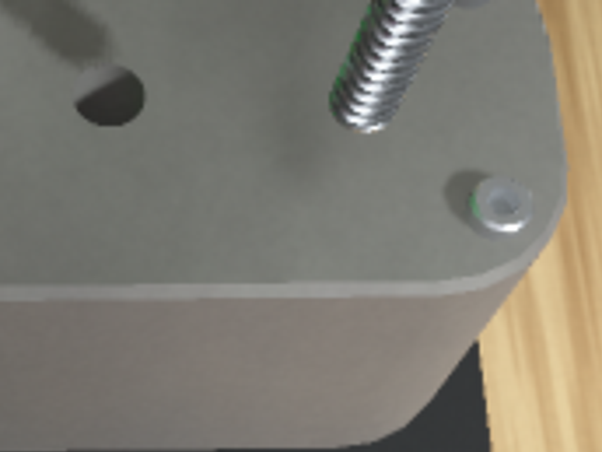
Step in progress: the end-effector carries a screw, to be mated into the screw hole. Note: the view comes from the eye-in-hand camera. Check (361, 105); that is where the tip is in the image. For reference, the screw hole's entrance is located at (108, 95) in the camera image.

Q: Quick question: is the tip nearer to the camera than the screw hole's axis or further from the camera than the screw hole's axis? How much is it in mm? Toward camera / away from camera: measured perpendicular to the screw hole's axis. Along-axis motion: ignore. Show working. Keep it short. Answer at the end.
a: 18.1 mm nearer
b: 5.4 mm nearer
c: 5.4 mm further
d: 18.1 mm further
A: Tip at (361, 105), screw hole at (108, 95)
Gap along the axis ≈ 11.2 mm
Pushed straight in, it lands at (302, 228)
Its miss has a component of 71.4 px nearer to the camera
Scale that way ≈ 13.31 px/mm
Offset = 71.4 / 13.31 = 5.4 mm
Final answer: b

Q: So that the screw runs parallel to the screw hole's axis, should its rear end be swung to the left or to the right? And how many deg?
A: 0 degrees
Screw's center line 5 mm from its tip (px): (393, 38)
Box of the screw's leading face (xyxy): [328, 76, 395, 134]
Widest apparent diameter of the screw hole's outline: 74 px
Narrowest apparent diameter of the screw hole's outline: 63 px
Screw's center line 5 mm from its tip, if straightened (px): (393, 38)
